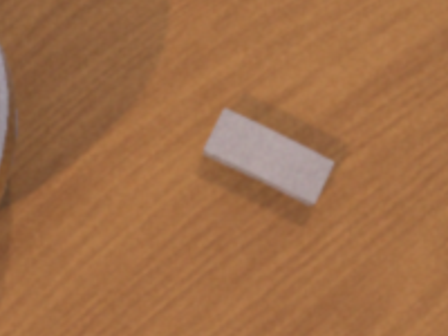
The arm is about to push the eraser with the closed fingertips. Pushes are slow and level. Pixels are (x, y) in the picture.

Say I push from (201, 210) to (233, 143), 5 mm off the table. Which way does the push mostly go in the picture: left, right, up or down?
up

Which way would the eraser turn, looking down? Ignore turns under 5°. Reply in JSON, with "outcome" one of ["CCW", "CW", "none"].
{"outcome": "CW"}
